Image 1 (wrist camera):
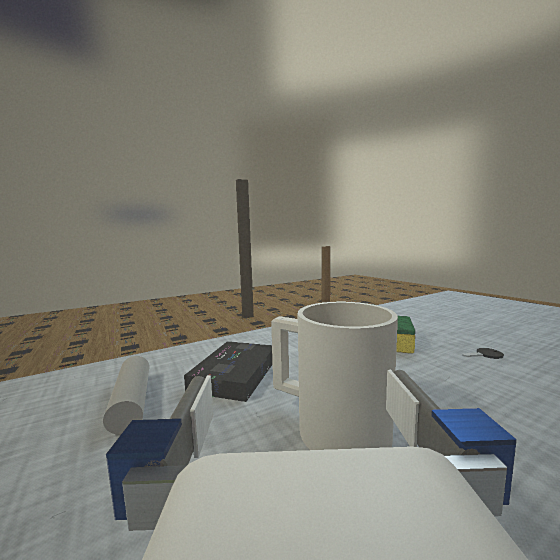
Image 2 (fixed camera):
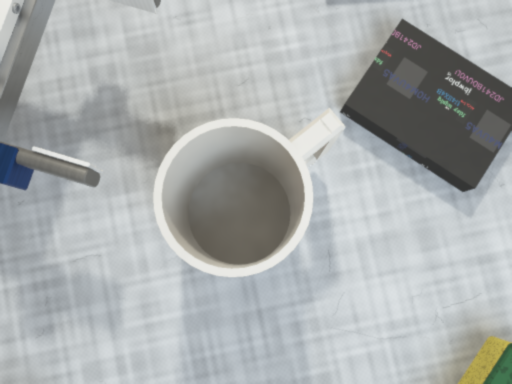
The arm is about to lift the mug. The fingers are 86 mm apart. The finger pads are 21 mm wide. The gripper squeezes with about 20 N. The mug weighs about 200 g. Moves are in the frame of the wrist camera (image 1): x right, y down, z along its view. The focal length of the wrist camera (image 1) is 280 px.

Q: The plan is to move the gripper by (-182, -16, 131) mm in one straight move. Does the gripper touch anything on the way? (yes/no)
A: no

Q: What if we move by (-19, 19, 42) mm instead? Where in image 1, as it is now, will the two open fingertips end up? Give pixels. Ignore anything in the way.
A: (198, 398) and (332, 393)

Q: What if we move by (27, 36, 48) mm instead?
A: (270, 419) and (398, 415)
